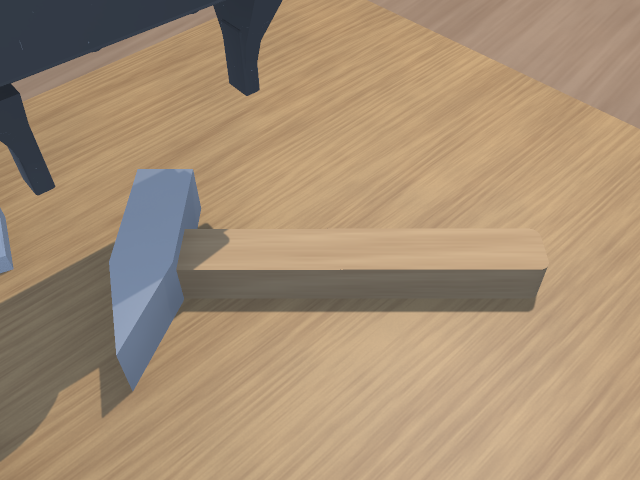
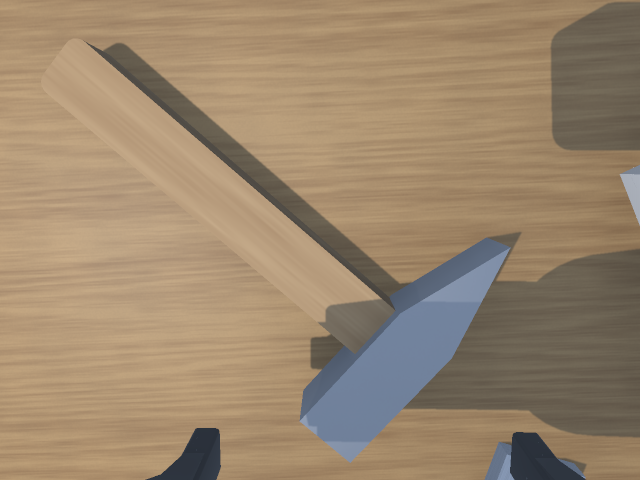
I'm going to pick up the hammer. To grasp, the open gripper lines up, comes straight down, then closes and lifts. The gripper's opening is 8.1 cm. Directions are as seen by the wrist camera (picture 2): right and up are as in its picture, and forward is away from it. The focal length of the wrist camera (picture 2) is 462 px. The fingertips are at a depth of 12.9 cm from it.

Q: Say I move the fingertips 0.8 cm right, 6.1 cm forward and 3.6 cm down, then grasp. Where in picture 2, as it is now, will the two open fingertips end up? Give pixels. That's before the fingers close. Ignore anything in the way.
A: [271, 468] and [467, 471]

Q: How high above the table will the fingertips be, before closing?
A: 1.0 cm

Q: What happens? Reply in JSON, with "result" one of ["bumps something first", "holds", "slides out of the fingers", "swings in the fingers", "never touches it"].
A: {"result": "never touches it"}

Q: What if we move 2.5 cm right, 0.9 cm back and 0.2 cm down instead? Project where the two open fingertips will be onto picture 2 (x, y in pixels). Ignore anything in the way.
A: [310, 471] and [623, 476]

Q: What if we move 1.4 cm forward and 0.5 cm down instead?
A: [230, 443] and [492, 446]
